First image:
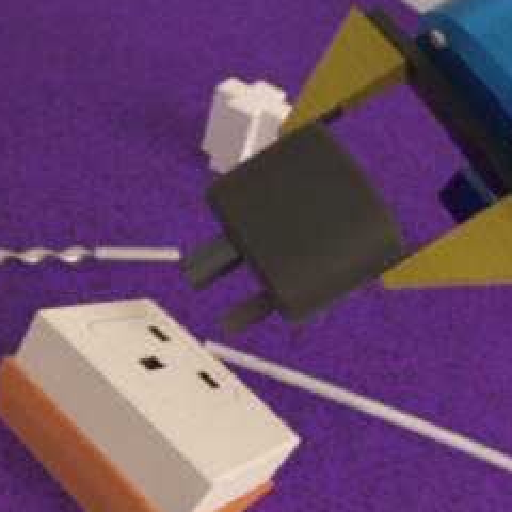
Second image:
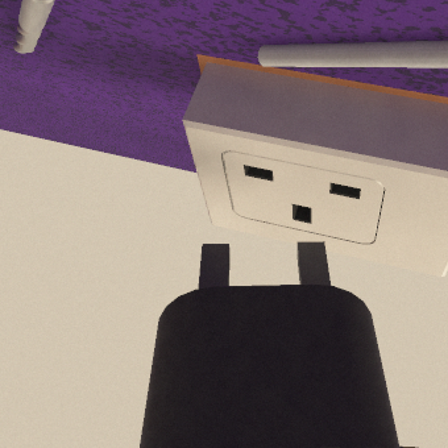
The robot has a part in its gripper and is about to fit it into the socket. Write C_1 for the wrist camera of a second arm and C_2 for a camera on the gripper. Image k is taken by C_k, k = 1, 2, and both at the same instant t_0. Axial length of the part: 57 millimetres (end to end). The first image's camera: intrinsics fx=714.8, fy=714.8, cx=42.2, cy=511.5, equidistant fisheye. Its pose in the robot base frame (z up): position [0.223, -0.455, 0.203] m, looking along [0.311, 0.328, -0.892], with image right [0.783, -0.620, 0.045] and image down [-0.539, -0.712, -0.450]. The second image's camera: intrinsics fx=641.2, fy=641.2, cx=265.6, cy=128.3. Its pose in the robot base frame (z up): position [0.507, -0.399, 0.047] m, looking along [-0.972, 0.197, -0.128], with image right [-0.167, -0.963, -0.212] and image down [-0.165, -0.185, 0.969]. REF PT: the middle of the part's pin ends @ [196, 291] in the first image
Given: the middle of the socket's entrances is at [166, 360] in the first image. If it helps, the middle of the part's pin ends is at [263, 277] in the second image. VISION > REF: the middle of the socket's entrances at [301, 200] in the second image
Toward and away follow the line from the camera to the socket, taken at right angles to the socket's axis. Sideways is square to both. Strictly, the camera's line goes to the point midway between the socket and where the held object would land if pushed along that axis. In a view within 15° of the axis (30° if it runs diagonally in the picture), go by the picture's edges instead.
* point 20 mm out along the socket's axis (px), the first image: [199, 307]
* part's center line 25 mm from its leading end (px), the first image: [269, 244]
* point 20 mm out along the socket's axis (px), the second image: [282, 271]
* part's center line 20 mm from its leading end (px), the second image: [265, 344]
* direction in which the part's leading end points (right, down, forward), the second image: [-0.02, -0.53, 0.85]
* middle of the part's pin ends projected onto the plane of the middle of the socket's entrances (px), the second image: [287, 196]
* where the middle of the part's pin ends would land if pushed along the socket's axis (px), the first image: [158, 351]

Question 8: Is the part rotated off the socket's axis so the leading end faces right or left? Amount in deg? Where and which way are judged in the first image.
left, 25°

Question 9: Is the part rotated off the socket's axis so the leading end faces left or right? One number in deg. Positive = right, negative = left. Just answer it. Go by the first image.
-25

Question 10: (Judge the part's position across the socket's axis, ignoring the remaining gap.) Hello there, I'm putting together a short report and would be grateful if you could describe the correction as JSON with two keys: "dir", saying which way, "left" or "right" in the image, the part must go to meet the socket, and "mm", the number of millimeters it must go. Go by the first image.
{"dir": "right", "mm": 3.3}

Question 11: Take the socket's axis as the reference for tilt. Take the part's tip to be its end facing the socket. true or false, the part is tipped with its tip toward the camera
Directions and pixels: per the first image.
true

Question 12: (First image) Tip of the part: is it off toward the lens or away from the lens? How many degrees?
Toward the lens, 15°

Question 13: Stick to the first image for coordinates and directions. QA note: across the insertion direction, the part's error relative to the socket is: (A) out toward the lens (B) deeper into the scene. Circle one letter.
B

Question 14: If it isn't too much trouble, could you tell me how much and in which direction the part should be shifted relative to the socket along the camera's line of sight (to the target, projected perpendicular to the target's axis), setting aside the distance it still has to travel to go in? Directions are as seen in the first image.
2.0 mm toward the camera

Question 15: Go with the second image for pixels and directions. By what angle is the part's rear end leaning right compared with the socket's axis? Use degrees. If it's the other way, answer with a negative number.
+13

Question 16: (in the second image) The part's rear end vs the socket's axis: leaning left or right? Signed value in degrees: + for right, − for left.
+13
